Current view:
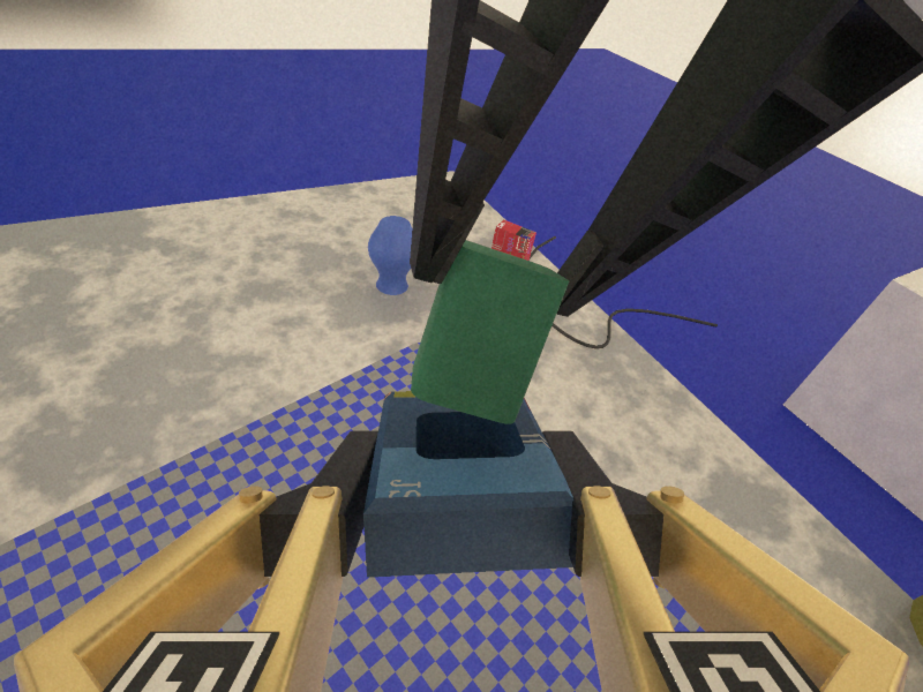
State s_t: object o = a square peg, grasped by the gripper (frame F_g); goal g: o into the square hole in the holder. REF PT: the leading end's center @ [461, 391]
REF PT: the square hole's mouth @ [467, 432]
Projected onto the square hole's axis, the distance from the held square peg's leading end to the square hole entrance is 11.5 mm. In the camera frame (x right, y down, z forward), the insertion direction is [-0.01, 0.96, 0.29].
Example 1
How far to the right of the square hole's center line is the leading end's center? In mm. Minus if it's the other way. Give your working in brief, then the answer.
Leading end at [461, 391], square hole at [467, 432]
Gap along the axis ≈ 11.5 mm
Pushed straight in, it lands at [461, 431]
Its miss has a component of 6.6 px left
Scale that way ≈ 3.73 px/mm
Offset = 6.6 / 3.73 = 1.8 mm
Answer: -1.8
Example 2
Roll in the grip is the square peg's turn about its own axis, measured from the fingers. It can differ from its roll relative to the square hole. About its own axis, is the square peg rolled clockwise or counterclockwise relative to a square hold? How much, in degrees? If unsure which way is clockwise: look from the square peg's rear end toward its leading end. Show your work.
Across its leading end, its midline runs from [411, 377] to [509, 405]
Square in the fingers, that would run from [414, 384] to [504, 397]
So it's rolled about 20° clockwise
Answer: 20° clockwise
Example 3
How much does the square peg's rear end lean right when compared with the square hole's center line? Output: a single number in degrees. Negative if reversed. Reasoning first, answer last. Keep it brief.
Leading end at [461, 391]
30 mm back along its center line: [499, 283]
If it were straight, that would be at [462, 277]
The difference has a component of 37.3 px right
At about 4.06 px/mm, that's 37.3 / 4.06 = 9.2 mm
Its rear end leans asin(9.2 / 30) = 18° that way, so its leading end points left
Answer: 18
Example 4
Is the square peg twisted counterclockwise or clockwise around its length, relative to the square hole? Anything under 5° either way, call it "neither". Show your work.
Across its leading end, its midline runs from [411, 377] to [509, 405]
Matched to the square hole, that would run from [411, 377] to [509, 404]
So it's rolled about 1° clockwise
Answer: neither
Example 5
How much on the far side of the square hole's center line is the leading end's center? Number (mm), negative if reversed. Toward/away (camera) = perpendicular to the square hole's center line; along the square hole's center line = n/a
0.8
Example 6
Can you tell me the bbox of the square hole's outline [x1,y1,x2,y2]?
[415, 410, 528, 460]
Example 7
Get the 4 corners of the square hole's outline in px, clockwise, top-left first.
[416, 412], [509, 410], [528, 456], [415, 460]
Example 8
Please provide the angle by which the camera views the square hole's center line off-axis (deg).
64
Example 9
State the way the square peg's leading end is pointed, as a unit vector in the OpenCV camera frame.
[-0.31, 0.91, 0.26]
